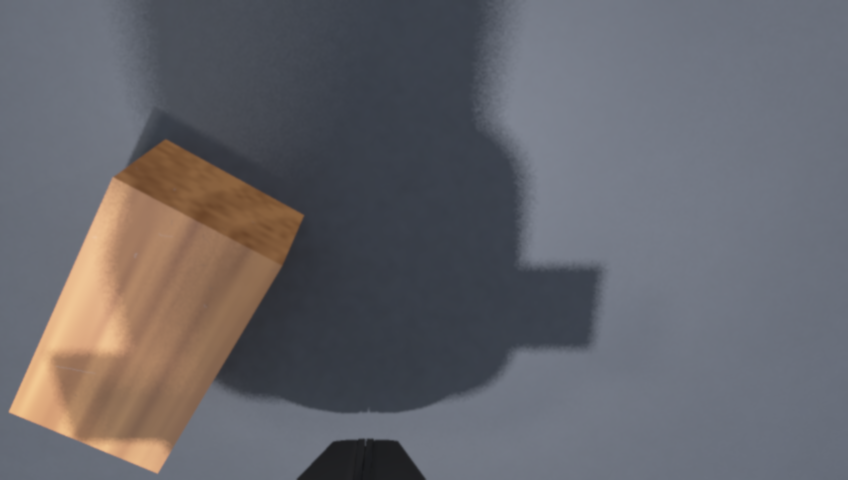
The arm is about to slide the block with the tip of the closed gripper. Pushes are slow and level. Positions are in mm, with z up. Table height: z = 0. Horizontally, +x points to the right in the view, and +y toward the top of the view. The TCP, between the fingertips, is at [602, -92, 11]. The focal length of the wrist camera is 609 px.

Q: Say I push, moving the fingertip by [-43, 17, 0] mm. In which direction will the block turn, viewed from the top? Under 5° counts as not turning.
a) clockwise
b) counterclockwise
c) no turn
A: a
